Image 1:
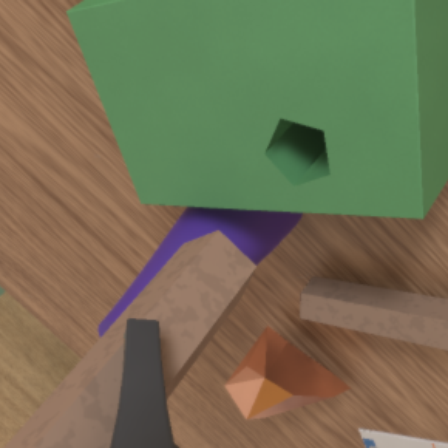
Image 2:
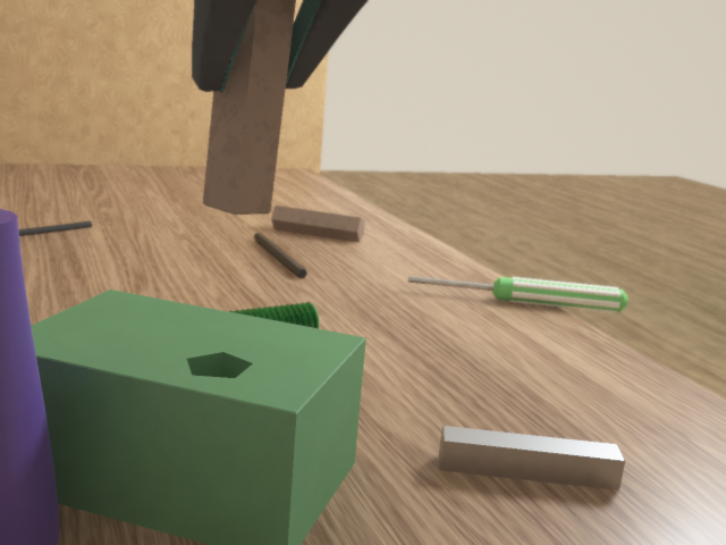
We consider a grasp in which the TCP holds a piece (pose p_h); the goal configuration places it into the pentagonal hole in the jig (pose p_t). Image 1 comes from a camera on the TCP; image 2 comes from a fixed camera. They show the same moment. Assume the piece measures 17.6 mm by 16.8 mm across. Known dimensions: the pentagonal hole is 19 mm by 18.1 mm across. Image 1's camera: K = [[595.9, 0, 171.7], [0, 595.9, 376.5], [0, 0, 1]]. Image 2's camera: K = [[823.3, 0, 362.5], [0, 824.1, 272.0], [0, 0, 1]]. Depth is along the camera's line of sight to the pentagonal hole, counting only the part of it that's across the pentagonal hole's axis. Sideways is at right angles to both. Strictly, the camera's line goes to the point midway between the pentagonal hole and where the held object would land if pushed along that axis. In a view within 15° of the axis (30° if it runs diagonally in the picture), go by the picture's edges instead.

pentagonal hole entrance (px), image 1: [298, 153]
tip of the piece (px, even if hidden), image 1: [220, 263]
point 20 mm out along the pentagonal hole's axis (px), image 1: [260, 195]
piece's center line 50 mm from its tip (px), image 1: [86, 431]
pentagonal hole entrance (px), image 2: [218, 365]
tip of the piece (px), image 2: [237, 207]
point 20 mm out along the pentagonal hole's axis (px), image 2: [220, 297]
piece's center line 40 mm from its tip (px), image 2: [254, 52]
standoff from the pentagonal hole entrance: 46.0 mm
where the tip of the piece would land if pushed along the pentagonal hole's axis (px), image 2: [230, 368]
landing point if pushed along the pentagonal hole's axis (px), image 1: [313, 155]
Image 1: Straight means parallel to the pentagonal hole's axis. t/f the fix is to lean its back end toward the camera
false
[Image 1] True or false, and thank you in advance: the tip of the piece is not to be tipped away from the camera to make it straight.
True
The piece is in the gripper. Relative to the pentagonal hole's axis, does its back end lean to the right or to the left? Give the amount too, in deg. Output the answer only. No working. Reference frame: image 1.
right, 1°
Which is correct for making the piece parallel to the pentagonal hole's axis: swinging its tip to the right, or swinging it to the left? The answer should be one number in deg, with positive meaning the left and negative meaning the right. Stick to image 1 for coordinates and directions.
-1
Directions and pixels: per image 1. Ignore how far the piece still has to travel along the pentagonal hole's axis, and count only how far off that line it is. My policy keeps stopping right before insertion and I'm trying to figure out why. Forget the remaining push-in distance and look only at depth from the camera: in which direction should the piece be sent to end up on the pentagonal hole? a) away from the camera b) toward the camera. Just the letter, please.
a
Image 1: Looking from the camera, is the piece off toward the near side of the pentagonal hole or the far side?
Near side
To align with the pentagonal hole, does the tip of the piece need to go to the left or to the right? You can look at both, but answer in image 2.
left
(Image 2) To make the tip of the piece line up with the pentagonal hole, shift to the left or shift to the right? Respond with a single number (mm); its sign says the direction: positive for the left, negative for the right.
3.5
